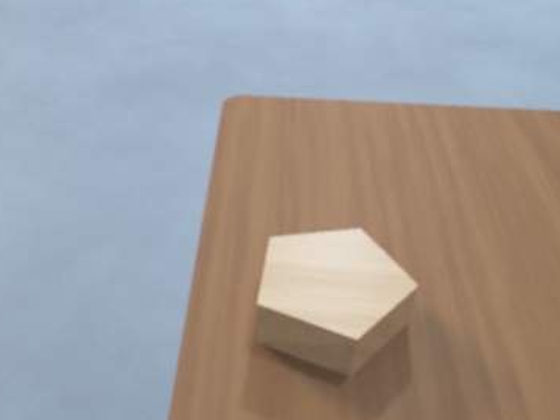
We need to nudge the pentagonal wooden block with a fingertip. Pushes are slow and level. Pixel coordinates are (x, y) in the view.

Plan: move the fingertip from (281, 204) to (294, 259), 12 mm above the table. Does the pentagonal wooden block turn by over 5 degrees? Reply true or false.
true
